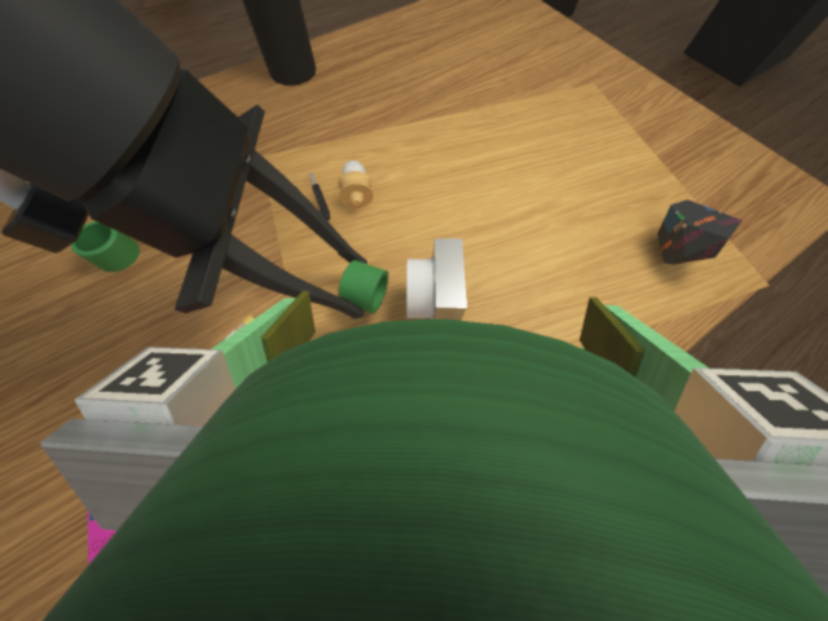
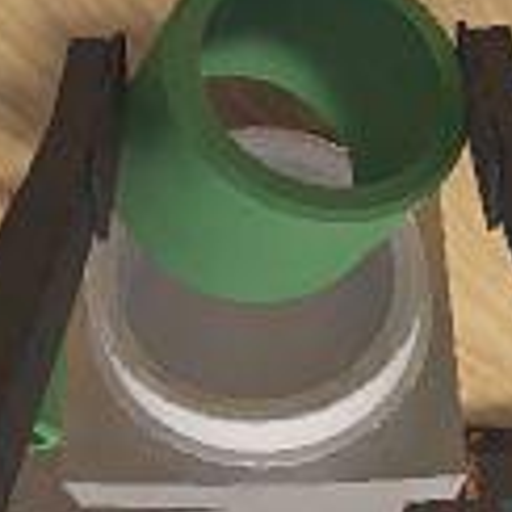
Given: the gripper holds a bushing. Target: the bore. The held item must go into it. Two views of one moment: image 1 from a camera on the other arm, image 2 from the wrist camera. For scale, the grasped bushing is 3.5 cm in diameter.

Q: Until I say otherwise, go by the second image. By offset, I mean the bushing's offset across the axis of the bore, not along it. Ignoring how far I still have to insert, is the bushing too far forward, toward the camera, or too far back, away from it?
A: It's too far back.

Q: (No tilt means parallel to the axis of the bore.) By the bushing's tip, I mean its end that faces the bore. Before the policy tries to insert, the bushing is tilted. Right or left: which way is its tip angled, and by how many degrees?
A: Left, 20 degrees

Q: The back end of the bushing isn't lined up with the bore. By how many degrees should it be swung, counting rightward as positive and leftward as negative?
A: -20°
